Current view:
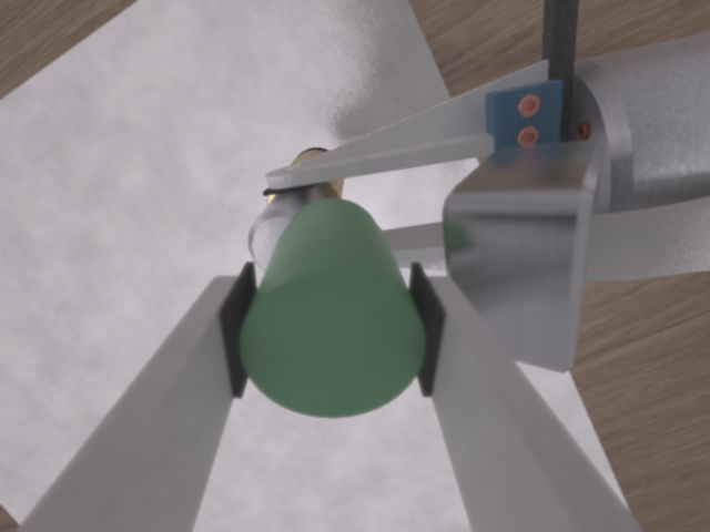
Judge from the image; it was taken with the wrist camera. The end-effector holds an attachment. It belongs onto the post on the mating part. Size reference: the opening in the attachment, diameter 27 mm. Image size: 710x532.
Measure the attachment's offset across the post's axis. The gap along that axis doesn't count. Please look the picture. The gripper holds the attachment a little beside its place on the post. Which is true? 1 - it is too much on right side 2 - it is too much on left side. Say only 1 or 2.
1
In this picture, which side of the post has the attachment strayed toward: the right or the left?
It has strayed toward the right.
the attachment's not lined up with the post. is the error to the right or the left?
to the right
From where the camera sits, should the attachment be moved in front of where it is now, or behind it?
behind
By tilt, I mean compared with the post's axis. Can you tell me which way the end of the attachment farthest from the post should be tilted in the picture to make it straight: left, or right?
Left
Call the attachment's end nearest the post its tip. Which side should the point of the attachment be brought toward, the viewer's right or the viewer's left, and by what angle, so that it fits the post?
The viewer's right, 3°
